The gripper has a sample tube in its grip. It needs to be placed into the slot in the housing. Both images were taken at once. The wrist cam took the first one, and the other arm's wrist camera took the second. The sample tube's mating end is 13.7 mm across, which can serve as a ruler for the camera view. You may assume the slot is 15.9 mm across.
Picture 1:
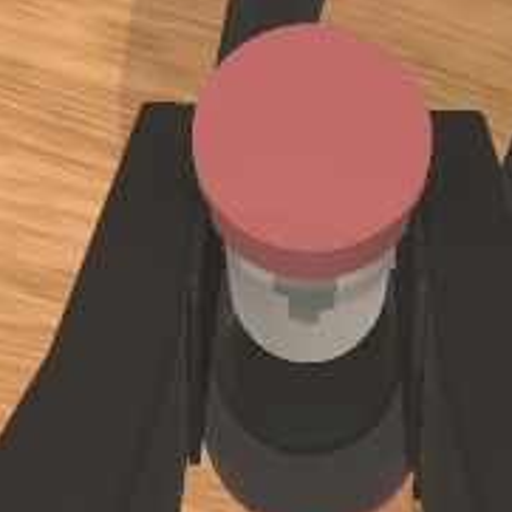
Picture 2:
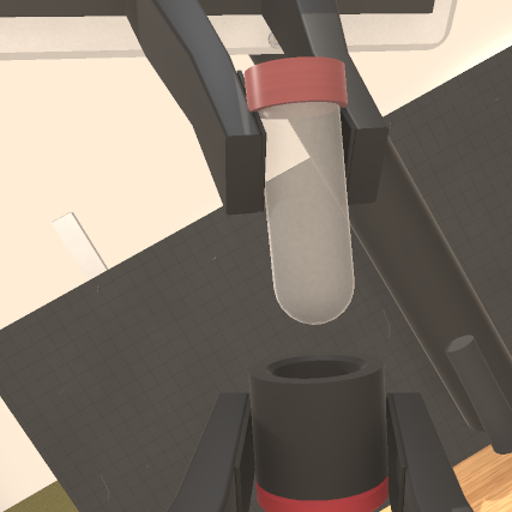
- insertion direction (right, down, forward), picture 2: [0.05, 0.99, 0.12]
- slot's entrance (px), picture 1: [308, 357]
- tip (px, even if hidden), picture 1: [307, 301]
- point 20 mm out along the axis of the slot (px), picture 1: [302, 294]
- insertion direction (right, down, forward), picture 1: [0.02, 0.54, 0.84]
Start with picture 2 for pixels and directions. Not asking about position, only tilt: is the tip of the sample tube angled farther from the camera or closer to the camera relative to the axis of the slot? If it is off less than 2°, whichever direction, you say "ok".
ok
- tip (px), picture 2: [317, 323]
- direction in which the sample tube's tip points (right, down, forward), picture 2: [0.09, 0.99, 0.11]
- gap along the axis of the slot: 8.0 mm
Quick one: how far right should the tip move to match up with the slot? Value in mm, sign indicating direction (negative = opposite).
-0.7
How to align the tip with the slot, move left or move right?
left
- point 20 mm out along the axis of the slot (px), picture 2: [309, 252]
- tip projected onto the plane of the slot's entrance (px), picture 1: [309, 326]
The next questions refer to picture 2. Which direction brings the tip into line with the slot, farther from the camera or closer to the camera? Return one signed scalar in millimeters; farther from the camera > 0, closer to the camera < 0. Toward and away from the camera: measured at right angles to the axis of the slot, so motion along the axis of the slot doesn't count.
2.8
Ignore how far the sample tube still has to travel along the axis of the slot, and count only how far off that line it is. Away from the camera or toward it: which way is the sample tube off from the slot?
toward
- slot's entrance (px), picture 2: [316, 365]
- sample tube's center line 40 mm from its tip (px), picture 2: [295, 82]
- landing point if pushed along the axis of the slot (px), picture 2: [320, 369]
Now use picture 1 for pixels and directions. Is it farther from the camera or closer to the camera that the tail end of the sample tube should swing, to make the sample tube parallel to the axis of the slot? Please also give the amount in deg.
farther, 1.3°
